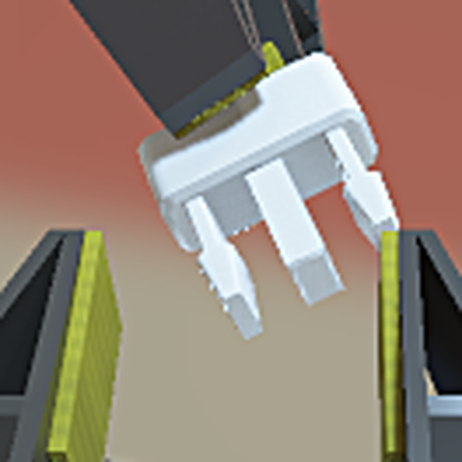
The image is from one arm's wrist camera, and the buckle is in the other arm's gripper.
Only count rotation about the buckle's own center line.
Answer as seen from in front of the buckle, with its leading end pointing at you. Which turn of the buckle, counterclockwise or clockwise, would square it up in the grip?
counterclockwise
